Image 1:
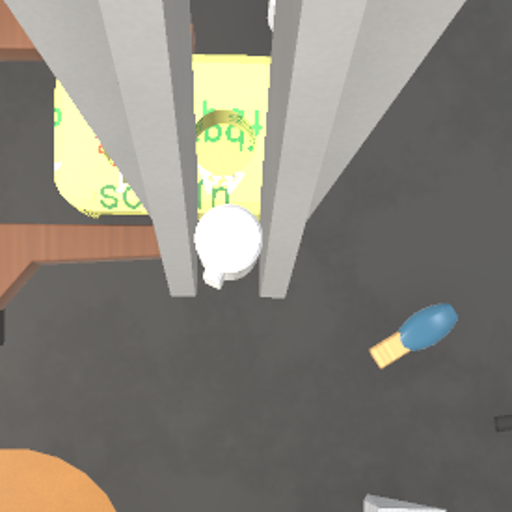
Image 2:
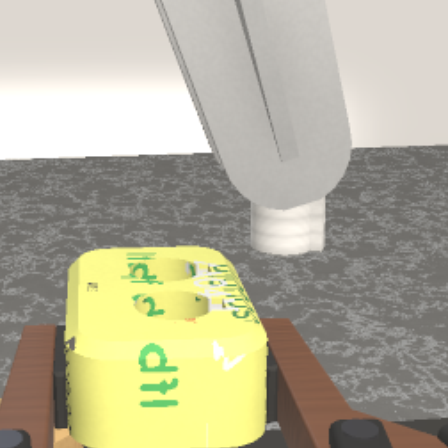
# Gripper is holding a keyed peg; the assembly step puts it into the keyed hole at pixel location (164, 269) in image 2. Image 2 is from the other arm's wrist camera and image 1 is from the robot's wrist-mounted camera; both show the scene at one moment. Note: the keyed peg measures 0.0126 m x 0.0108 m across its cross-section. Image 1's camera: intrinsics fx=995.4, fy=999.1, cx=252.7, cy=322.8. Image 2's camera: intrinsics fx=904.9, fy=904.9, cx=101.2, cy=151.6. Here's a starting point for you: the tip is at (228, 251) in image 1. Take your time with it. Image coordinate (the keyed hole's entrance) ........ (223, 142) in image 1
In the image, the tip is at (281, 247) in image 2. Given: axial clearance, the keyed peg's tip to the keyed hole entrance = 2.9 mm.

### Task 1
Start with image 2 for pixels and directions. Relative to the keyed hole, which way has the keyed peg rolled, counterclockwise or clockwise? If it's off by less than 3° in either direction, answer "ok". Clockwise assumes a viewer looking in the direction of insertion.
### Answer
Clockwise
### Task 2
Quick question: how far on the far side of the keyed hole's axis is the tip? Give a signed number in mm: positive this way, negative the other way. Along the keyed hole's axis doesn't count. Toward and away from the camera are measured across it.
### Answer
4.4
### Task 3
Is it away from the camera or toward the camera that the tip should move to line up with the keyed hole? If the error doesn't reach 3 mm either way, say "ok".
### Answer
Toward
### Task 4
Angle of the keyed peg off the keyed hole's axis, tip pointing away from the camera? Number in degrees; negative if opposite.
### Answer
0
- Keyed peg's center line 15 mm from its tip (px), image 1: (228, 244)
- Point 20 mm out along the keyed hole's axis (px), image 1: (222, 120)
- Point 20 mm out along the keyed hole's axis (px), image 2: (163, 157)
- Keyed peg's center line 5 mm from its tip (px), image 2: (281, 220)
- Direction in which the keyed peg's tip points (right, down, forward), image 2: [0.02, 0.98, 0.20]
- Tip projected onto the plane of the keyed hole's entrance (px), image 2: (281, 263)
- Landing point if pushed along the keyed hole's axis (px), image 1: (228, 252)
